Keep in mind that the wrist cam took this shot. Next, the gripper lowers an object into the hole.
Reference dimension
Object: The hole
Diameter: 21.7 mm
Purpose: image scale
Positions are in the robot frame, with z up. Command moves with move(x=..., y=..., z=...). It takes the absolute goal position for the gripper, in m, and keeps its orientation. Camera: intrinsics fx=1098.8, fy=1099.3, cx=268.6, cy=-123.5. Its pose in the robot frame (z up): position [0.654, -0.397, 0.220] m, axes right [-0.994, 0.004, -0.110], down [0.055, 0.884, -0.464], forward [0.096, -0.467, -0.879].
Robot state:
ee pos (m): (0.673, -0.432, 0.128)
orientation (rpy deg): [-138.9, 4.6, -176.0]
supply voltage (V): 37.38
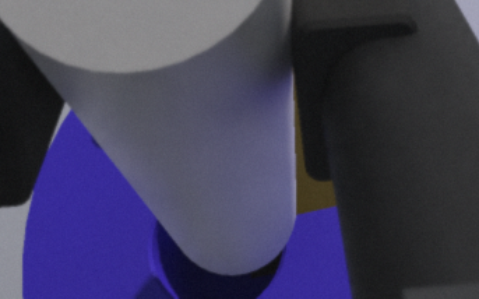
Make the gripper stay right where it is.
move(x=0.673, y=-0.432, z=0.128)

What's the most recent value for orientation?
[-138.9, 4.6, -176.0]

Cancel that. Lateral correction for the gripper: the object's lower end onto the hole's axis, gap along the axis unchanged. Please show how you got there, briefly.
Now at (0.673, -0.432, 0.128)
Move by (0.004, 0.004, 0.000)
x: 0.673 + 0.004 = 0.677
y: -0.432 + 0.004 = -0.428
z: 0.128 + 0.000 = 0.128
Answer: move(x=0.677, y=-0.428, z=0.128)
